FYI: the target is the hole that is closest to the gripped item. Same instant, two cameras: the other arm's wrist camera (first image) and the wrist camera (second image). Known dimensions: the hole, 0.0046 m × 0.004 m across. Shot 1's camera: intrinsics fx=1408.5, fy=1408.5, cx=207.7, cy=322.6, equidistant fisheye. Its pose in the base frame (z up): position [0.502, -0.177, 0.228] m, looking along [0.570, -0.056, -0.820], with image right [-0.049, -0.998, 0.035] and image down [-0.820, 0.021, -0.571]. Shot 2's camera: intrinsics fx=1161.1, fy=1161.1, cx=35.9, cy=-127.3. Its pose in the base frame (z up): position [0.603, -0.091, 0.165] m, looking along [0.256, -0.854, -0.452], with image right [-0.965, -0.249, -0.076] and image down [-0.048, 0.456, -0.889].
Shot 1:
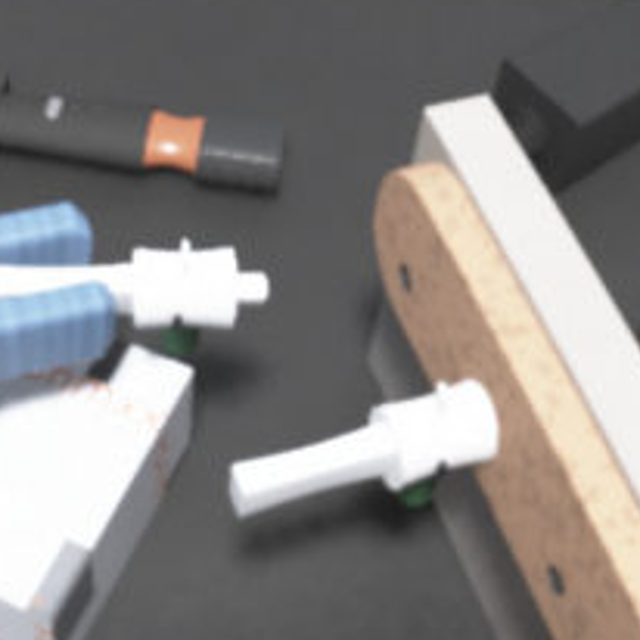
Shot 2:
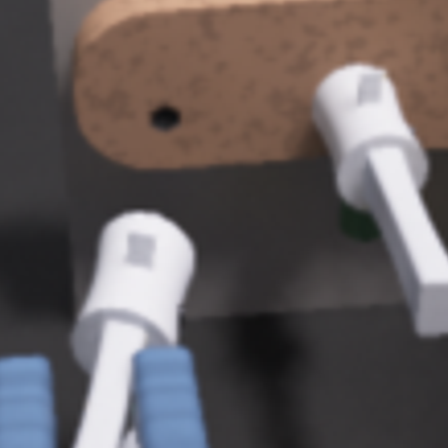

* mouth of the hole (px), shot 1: (405, 278)
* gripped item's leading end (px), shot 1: (264, 288)
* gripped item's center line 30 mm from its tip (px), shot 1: (59, 290)
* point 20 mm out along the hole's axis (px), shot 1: (281, 310)
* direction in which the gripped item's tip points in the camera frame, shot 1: [1.00, -0.01, 0.05]
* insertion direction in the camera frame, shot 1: [0.95, -0.24, 0.21]
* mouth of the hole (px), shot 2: (165, 118)
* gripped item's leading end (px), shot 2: (153, 227)
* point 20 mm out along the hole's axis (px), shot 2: (184, 221)
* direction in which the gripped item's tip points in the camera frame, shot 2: [0.26, -0.45, 0.85]
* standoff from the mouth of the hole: 21.2 mm
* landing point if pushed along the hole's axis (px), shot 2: (136, 117)
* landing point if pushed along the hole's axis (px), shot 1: (395, 255)
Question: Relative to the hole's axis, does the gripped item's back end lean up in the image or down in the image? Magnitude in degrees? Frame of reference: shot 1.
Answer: up, 14 deg
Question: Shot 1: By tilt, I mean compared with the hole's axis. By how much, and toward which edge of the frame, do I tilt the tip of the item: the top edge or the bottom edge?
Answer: 14° toward the top edge
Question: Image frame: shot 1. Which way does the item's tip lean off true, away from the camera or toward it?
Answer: Toward
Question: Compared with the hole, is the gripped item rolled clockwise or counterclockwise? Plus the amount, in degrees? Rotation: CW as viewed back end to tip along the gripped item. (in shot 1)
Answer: Hard to tell from this view: probably between 20 deg clockwise and 16 deg counterclockwise. I'd look again from closer, or from another side.
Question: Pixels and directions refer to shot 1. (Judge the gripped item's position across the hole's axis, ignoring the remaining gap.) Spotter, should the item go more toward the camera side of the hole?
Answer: Yes
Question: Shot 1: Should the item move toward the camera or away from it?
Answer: toward
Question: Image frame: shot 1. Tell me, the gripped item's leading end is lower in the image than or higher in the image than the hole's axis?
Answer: higher
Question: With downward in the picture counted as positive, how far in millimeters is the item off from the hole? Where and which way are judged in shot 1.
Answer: -3.8 mm
